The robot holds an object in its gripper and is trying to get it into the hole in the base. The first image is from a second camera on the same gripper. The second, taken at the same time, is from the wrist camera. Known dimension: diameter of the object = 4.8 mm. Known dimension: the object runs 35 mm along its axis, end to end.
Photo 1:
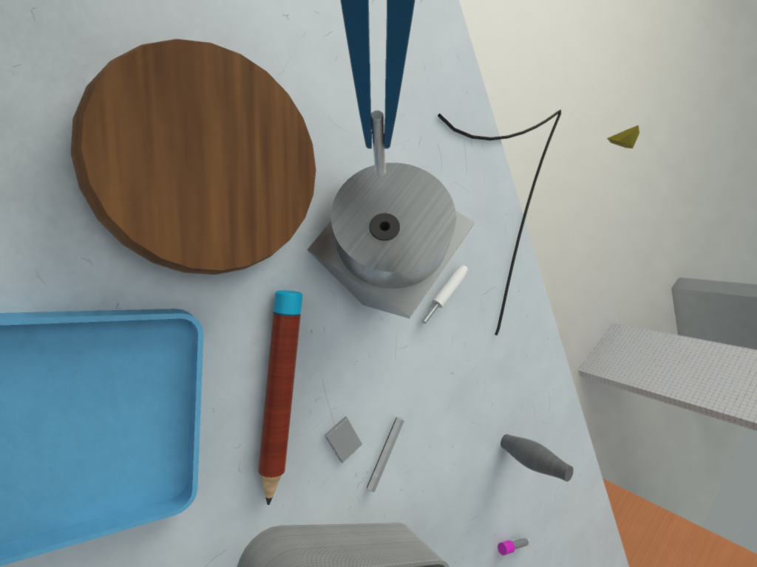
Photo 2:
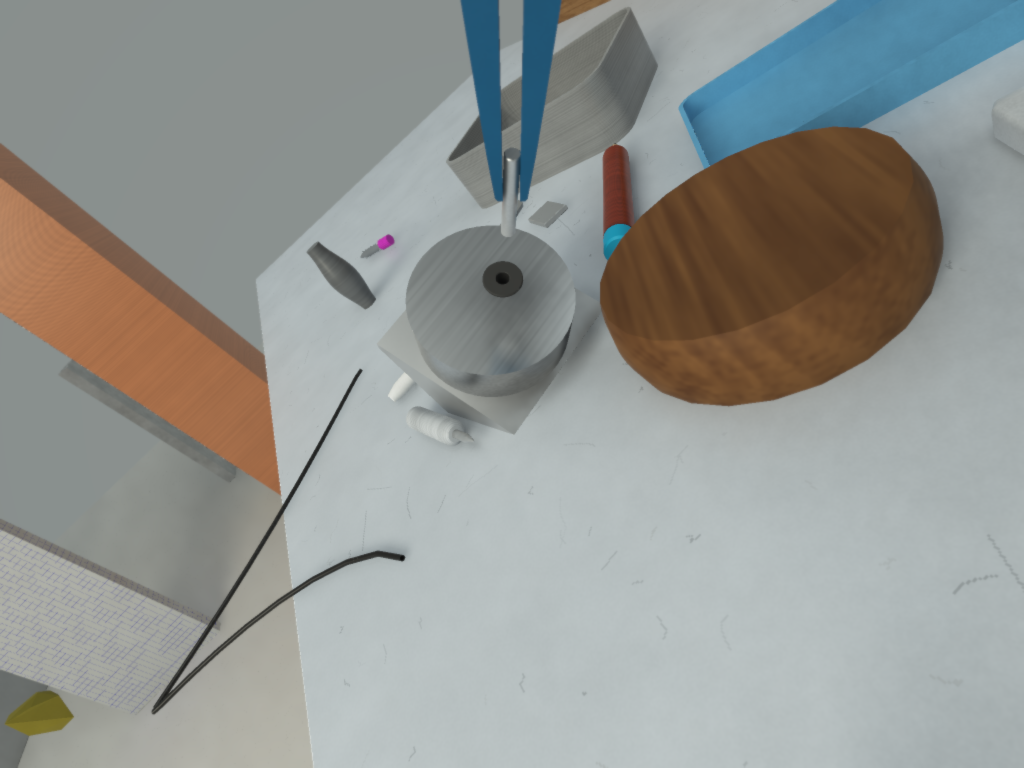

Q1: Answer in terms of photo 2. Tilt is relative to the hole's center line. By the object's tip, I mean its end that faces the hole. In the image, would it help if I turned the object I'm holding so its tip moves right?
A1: Yes
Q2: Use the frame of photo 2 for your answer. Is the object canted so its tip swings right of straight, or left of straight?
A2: Left
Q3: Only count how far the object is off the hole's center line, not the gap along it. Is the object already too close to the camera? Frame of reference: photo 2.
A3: Yes
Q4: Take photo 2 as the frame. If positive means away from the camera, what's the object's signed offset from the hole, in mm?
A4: -6.1 mm
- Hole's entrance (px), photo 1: (384,226)
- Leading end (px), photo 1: (380,172)
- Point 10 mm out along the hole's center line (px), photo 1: (384,216)
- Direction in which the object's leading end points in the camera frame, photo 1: [0.04, 0.36, 0.93]
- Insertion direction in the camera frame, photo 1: [0.00, 0.36, 0.93]
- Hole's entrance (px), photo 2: (502,278)
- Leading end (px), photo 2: (508,231)
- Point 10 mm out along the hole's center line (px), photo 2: (502,264)
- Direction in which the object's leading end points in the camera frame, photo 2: [-0.04, 0.36, 0.93]
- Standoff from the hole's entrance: 0.0387 m
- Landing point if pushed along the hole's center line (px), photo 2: (508,291)
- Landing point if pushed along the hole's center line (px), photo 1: (380,216)
